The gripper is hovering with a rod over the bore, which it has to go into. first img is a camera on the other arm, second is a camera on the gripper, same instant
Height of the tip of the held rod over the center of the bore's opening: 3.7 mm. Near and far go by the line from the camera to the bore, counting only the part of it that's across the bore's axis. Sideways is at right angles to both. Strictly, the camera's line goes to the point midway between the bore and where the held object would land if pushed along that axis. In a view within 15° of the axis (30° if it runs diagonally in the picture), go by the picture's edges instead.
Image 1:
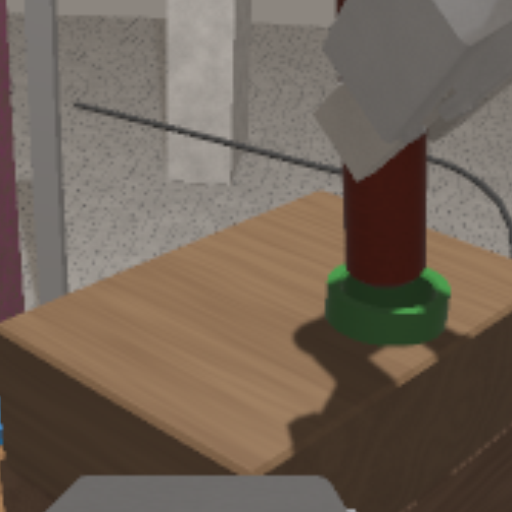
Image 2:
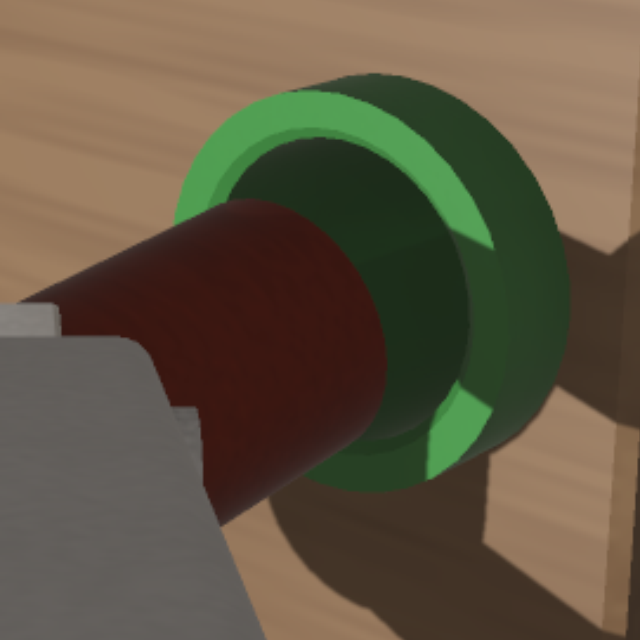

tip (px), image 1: (385,271)
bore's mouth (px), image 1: (389,284)
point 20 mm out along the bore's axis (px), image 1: (396,206)
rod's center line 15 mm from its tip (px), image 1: (385,214)
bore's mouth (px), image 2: (329,290)
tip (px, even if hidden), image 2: (293,316)
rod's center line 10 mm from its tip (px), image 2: (204,366)
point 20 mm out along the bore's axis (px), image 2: (153,356)
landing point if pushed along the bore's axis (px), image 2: (323,305)
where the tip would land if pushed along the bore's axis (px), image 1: (384,285)

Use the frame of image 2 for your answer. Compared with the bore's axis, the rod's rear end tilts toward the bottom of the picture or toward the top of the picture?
down

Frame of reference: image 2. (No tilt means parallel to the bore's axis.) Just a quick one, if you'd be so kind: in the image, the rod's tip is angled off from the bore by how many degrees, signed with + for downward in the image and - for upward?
-6°

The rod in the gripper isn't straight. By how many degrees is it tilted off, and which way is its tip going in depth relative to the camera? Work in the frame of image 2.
5°, tip toward the camera

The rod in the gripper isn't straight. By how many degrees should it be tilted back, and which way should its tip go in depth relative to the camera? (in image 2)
5°, tip away from the camera

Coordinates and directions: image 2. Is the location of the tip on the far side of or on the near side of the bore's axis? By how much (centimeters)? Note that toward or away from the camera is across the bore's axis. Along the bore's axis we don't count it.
0.10 cm to the far side

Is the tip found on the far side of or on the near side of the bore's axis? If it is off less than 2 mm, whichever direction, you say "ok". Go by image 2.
ok
